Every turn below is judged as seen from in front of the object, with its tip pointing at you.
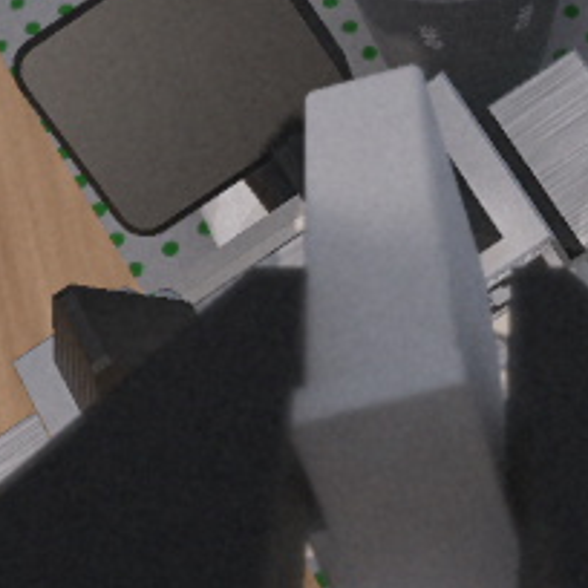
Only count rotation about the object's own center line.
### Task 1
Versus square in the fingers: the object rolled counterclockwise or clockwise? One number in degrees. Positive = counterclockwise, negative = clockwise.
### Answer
-15
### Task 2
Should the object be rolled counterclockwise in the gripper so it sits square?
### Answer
yes
